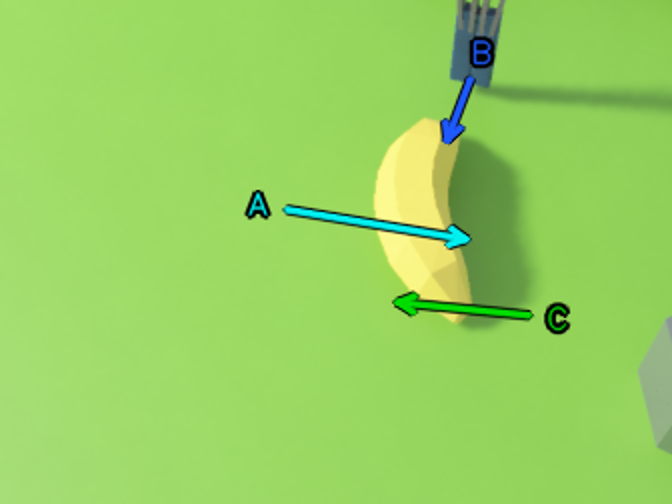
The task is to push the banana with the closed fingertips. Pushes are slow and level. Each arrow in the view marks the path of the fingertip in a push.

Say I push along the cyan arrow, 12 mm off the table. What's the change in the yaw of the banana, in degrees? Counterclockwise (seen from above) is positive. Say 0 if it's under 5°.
46

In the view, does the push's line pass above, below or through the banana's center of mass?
Below it

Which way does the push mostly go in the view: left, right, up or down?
right

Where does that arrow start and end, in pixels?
From (287, 209) to (466, 239)
